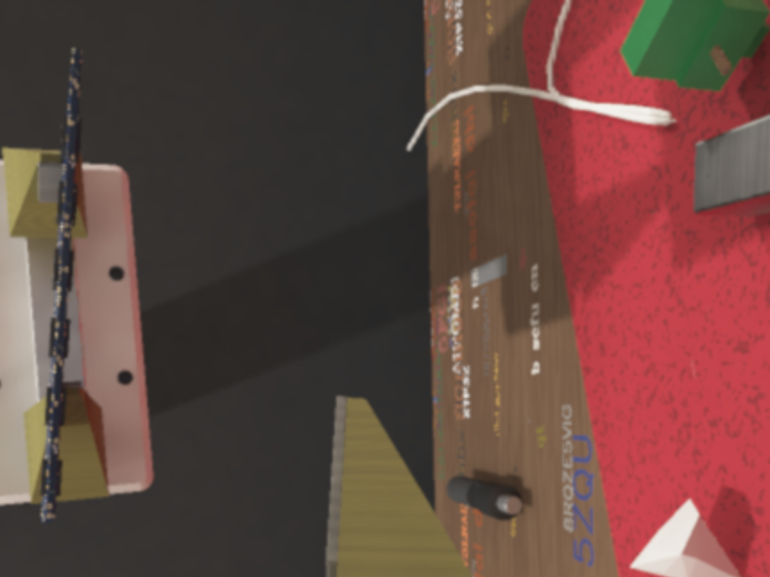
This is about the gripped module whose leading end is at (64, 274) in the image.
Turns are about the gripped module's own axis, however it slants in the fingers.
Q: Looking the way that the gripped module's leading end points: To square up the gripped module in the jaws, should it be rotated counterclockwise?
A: no
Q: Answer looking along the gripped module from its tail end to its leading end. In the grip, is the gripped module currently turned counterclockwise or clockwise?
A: counterclockwise
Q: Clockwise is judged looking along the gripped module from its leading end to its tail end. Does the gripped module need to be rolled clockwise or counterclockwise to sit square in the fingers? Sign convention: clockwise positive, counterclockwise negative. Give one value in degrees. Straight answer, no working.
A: -7
